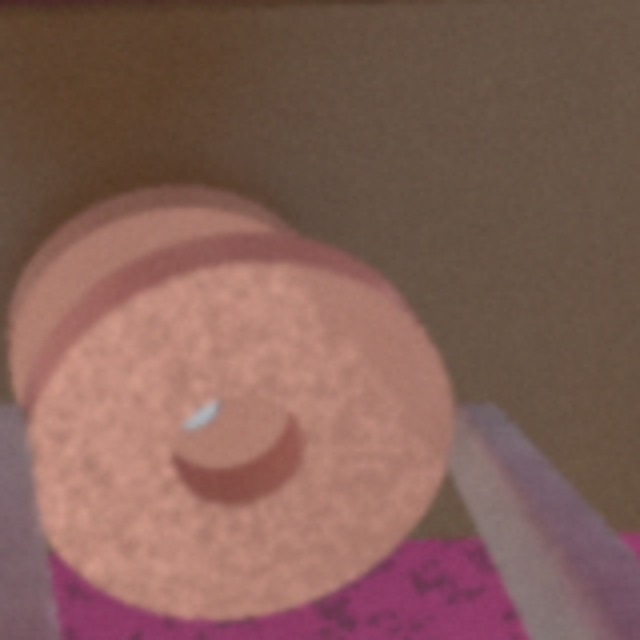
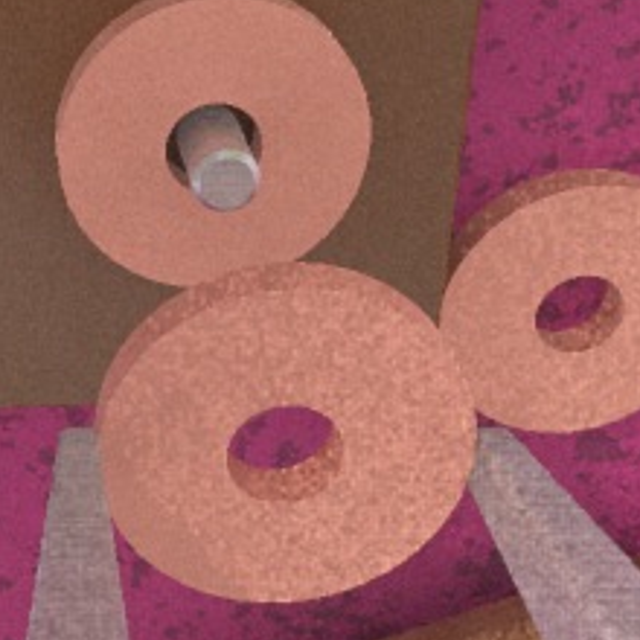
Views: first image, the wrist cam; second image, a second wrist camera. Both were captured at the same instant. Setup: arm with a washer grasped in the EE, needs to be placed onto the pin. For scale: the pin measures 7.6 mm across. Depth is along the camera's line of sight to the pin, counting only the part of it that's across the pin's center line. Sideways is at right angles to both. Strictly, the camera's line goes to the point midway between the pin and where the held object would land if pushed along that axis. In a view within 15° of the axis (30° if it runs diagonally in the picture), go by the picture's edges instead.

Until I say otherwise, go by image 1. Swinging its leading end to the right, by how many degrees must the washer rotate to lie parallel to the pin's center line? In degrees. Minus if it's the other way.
1
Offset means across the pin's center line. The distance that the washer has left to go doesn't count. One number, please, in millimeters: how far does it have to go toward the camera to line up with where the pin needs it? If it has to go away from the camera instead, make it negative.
-15 mm
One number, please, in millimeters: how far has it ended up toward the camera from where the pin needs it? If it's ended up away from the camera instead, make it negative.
+15 mm
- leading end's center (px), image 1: x=225, y=414
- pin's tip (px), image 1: x=188, y=404
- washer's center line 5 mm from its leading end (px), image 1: x=237, y=446
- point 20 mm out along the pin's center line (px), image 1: x=222, y=517
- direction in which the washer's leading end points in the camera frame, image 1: [-0.03, -0.47, 0.88]
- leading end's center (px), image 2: x=275, y=422
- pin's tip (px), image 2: x=227, y=184
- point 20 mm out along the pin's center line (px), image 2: x=258, y=262
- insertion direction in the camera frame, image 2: [0.00, -0.48, 0.88]
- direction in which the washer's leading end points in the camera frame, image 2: [0.03, -0.48, 0.88]
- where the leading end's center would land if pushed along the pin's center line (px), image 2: x=235, y=305
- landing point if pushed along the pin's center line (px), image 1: x=179, y=278
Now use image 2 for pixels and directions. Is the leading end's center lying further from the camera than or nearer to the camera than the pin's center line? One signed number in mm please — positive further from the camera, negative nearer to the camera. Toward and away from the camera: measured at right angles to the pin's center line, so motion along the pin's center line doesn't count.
15
